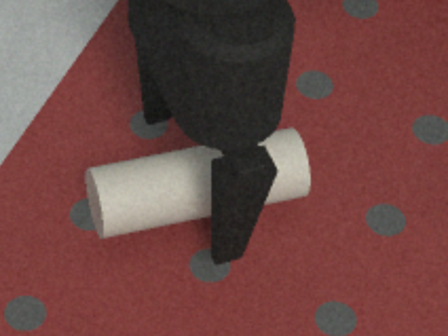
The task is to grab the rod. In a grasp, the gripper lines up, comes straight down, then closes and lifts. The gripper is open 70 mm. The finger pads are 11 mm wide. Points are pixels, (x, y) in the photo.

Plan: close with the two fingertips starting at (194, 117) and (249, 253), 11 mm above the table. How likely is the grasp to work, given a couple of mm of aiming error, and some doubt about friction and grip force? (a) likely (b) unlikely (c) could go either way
a
